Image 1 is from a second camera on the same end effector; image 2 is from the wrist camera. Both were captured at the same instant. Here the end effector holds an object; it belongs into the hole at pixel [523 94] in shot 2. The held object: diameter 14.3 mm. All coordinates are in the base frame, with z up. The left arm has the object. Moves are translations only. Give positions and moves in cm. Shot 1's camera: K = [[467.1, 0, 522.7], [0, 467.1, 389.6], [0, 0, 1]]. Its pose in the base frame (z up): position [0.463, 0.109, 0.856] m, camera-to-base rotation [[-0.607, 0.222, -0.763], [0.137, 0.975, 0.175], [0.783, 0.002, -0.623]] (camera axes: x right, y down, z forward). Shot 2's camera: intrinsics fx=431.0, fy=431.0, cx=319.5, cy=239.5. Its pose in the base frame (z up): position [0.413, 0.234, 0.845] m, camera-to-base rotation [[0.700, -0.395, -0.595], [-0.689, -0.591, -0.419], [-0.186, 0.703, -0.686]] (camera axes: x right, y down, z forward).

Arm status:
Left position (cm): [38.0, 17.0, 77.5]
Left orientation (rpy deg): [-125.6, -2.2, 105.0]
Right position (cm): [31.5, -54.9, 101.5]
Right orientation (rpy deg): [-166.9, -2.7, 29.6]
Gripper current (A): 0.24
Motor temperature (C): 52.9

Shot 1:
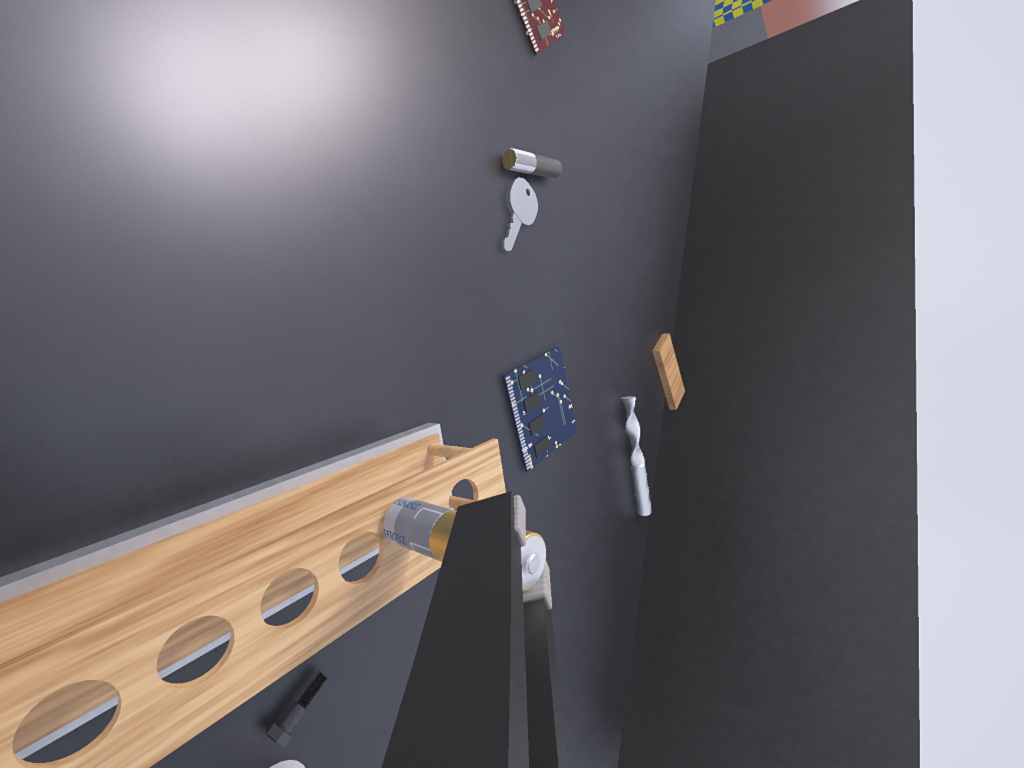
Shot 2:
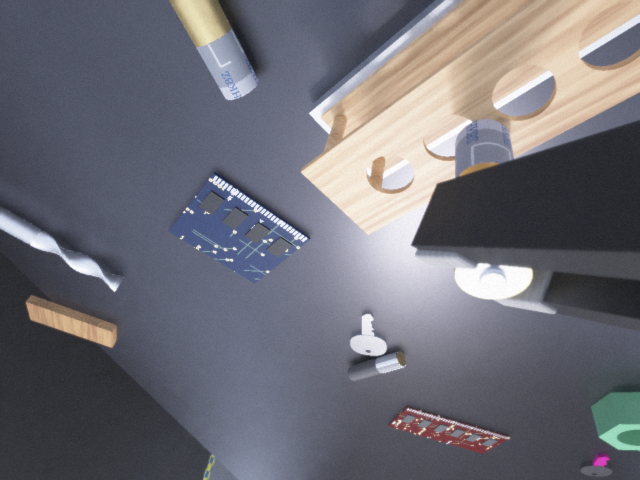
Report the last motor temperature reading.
52.9 C
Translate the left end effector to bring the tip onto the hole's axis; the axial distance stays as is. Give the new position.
[39.4, 17.5, 77.5]
